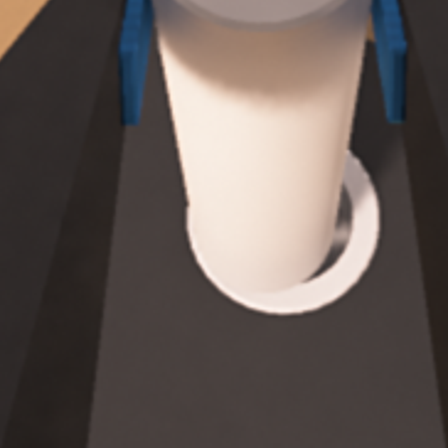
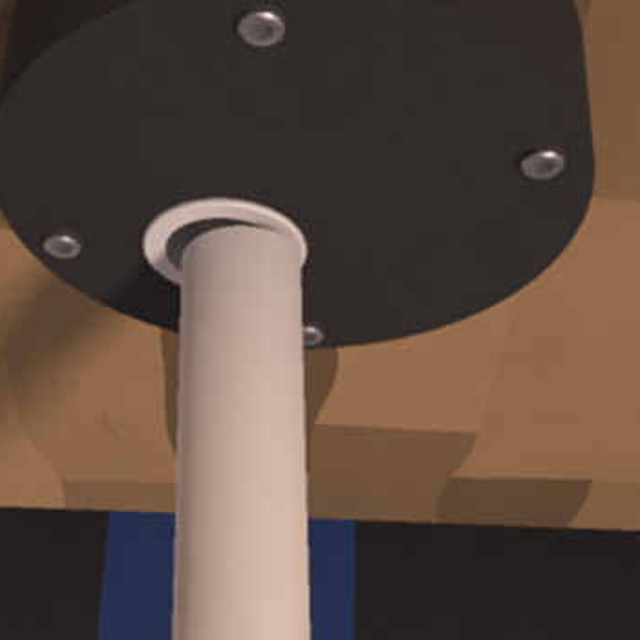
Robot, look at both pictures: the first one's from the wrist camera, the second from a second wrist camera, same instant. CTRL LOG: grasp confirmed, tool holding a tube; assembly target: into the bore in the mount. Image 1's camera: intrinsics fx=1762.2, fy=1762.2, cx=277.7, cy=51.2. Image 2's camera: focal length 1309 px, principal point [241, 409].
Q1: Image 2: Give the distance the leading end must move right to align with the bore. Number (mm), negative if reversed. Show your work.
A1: Leading end at [241, 260], bore at [224, 252]
Gap along the axis ≈ 2.7 mm
Pushed straight in, it lands at [242, 247]
Its miss has a component of 17.3 px right
Scale that way ≈ 5.72 px/mm
Offset = 17.3 / 5.72 = 3.0 mm
Answer: -3.0
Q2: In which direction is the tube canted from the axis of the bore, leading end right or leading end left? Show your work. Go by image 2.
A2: Leading end at [241, 260]
50 mm back along its center line: [241, 529]
If it were straight, that would be at [225, 529]
The difference has a component of 15.8 px right
At about 6.42 px/mm, that's 15.8 / 6.42 = 2.5 mm
Its back end leans asin(2.5 / 50) = 3° that way, so its leading end points left
Answer: Left
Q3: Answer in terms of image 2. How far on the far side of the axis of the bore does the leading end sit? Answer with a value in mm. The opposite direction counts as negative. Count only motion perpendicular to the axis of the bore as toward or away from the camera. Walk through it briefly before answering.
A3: Image 2: leading end at [241, 260], bore at [224, 252]
Image 1: leading end at [264, 224], bore at [284, 216]
Let g be the gap along the axis, d the offset away from image 2's camera, and s the offset to the right in image 2
s ≈ 3.0 mm
In image 2 it looks 1.2 mm out along the axis: 0.83 g + 0.56 d = 1.2
In image 1 it looks -1.8 mm out along the axis: 0.23 g + 0.95 d - 0.21 s = -1.8
Solving: g = 2.7 mm, d = -1.9 mm
Answer: -1.9
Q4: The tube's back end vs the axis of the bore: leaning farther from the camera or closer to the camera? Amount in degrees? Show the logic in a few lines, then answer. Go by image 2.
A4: If it were straight, the tube would be seen about 56° from end-on
It's seen about 56° from end-on
Its back end leans 56 - 56 = 0°
Answer: 0°
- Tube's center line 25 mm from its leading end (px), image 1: [263, 183]
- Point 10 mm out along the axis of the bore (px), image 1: [288, 200]
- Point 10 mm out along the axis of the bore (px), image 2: [221, 301]
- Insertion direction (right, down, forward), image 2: [0.05, -0.89, 0.45]
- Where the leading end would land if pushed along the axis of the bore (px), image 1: [263, 228]
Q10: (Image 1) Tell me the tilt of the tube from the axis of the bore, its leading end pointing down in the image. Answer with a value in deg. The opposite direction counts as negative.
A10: 0
